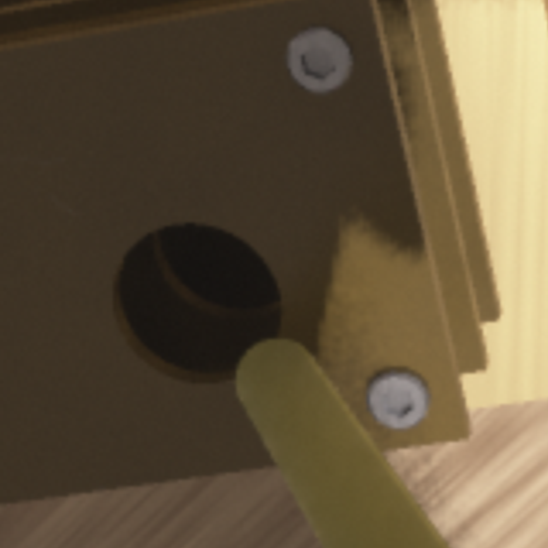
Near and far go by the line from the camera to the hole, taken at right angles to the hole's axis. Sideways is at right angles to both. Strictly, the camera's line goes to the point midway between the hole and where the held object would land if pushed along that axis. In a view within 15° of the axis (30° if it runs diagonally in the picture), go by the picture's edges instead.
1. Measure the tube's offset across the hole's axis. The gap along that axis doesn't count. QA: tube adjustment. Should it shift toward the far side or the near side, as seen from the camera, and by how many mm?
Near side, 1 mm
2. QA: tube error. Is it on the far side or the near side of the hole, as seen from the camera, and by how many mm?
Far side, 1 mm
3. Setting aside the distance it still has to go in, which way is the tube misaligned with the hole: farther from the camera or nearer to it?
Farther
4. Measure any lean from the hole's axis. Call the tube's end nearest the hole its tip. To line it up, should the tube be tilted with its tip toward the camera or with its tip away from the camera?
Tilt it 17° with its tip toward the camera.
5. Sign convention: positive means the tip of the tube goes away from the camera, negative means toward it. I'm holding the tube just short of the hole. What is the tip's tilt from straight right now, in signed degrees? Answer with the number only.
17
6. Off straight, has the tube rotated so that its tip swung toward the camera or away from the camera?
Away from the camera
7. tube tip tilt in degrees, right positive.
-13
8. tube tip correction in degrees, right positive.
13
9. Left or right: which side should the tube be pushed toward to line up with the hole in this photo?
left
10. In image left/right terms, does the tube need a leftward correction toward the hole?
Yes
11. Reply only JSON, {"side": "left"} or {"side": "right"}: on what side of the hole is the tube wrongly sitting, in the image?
{"side": "right"}
